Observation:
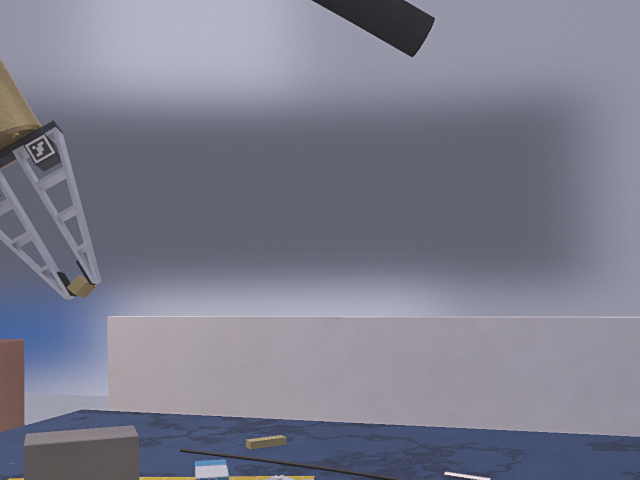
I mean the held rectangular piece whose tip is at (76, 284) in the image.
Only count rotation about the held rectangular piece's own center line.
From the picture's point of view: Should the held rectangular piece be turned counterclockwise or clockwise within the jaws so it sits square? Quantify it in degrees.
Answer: Clockwise, 18°
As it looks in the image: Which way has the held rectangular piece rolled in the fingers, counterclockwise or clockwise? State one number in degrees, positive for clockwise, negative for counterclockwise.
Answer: -18
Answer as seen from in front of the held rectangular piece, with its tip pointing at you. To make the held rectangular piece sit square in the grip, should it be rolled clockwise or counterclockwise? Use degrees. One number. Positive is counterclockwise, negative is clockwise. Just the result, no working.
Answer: -18
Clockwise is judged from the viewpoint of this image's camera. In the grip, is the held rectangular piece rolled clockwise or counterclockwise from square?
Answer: Counterclockwise
